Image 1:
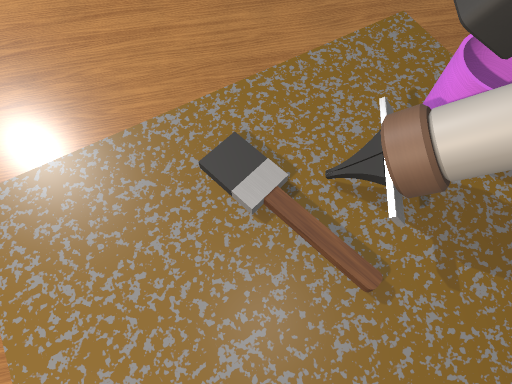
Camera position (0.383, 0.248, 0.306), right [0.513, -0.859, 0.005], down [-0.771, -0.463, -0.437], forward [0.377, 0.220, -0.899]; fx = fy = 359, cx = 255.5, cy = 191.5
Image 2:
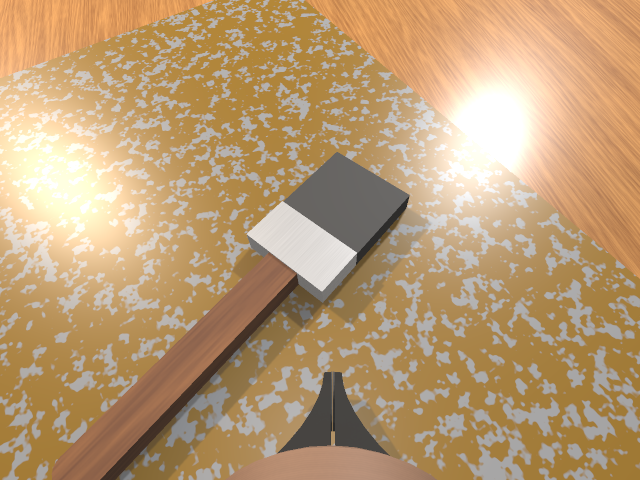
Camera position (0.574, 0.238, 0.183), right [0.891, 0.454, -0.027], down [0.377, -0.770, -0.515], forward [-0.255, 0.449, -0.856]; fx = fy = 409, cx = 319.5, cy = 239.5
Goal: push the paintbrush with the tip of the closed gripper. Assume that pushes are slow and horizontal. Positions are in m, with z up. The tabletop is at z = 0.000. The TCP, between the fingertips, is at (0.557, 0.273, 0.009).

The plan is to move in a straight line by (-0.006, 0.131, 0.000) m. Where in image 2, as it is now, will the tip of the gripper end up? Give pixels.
(426, 156)

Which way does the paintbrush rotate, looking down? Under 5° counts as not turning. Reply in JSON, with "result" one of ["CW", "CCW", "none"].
{"result": "none"}

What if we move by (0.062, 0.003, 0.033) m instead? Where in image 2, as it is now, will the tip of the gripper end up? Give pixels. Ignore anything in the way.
(516, 433)
